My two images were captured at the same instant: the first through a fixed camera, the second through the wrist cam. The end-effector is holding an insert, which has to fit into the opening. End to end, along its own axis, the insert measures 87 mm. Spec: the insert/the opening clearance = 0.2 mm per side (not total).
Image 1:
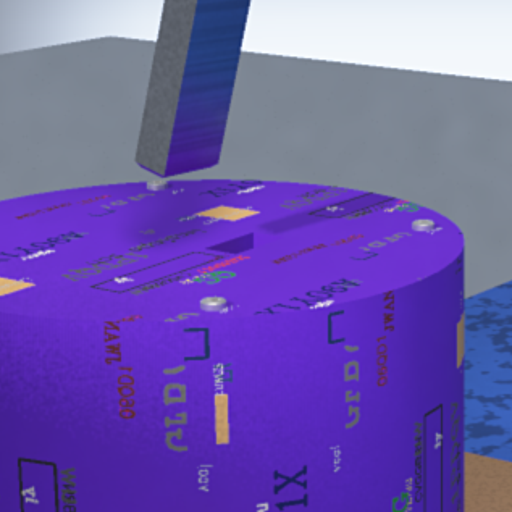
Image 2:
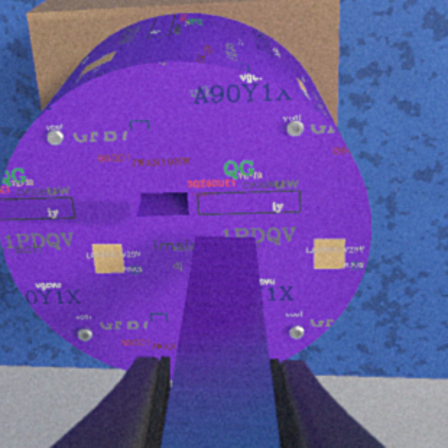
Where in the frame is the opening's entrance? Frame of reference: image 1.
(244, 243)
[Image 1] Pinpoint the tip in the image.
(176, 167)
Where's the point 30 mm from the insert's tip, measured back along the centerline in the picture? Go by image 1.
(203, 25)
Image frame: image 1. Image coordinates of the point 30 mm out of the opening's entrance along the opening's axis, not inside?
(241, 102)
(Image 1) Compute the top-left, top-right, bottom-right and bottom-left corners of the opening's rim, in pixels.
(203, 248), (253, 232), (284, 237), (236, 254)
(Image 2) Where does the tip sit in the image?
(225, 249)
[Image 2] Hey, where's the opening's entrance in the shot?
(161, 204)
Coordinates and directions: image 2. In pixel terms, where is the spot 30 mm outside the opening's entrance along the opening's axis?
(150, 272)
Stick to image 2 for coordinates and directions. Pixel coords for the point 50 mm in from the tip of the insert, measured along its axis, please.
(222, 372)
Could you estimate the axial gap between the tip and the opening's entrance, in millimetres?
19.6 mm
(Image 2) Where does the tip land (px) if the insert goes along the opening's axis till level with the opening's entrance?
(224, 207)
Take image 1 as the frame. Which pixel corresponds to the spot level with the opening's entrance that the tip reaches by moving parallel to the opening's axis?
(179, 262)
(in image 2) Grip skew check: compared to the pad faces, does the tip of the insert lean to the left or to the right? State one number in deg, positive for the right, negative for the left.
+1.7
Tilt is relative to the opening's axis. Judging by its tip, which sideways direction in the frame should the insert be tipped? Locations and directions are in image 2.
Left
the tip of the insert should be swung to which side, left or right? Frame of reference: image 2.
left
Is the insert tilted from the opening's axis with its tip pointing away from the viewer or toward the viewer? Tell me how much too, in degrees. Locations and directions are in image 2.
Away, 14.5°
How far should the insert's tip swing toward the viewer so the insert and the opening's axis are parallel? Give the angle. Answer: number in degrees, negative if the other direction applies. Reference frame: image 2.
+14.5
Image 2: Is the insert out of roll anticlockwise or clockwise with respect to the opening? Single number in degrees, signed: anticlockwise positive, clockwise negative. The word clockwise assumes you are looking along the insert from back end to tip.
-2.1
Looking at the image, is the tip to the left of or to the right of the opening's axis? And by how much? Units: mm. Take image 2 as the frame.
Right, 19.5 mm
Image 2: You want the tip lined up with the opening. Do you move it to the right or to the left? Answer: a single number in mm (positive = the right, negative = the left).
-19.5
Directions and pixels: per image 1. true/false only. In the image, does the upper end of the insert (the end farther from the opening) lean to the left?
false
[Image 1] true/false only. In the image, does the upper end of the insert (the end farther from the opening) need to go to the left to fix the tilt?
true
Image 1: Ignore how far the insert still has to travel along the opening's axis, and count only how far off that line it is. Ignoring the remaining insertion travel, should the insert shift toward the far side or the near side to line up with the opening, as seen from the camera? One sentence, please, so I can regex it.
It should shift toward the far side.
